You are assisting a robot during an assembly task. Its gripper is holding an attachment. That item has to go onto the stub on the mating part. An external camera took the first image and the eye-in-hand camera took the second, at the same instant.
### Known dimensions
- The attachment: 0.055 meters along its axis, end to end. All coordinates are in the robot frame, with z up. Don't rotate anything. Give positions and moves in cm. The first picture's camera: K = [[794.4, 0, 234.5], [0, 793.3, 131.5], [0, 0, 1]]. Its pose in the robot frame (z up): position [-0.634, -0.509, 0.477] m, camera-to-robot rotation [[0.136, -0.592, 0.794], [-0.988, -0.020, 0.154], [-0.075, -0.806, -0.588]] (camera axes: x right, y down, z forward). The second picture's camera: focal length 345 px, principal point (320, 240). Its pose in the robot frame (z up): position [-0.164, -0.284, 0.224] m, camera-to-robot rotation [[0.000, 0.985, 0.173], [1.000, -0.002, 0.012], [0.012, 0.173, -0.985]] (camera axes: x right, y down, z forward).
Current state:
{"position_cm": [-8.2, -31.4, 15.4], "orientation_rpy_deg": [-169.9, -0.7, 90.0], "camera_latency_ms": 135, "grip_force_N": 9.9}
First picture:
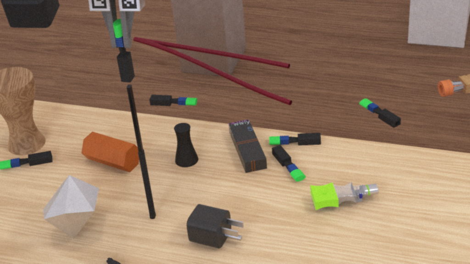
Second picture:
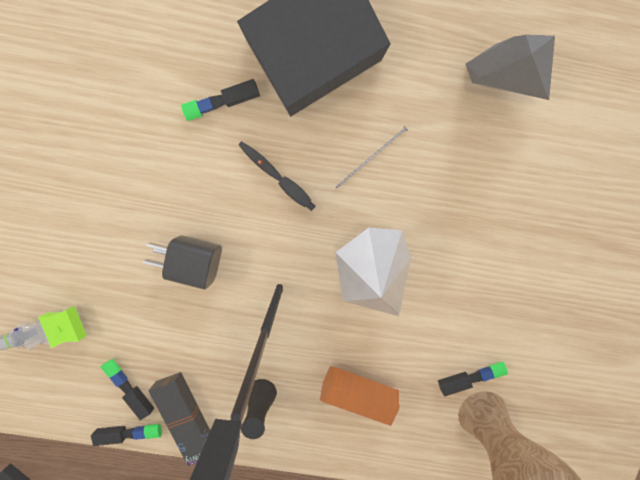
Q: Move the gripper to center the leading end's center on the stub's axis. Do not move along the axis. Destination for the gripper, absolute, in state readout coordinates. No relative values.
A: [-8.0, -31.3, 15.4]

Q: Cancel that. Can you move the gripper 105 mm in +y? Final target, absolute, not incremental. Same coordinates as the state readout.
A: [-8.2, -20.9, 15.4]
